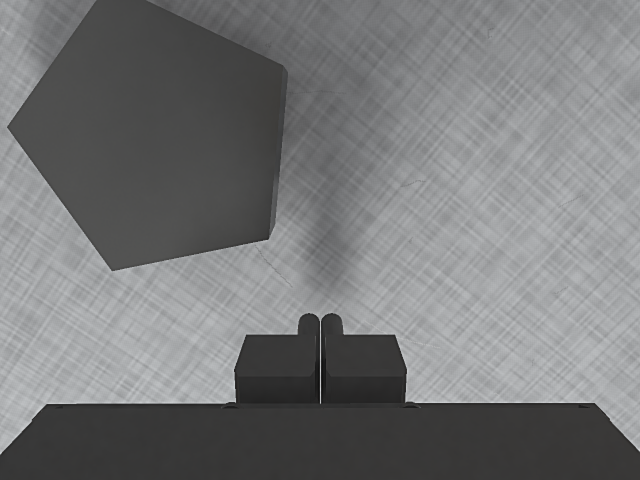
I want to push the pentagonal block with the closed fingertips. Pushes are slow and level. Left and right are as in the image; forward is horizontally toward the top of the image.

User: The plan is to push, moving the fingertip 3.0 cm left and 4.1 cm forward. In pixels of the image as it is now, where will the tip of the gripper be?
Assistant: (213, 209)

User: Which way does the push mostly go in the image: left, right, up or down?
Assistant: up

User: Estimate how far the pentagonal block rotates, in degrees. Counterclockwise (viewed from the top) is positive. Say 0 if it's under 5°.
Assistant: 0
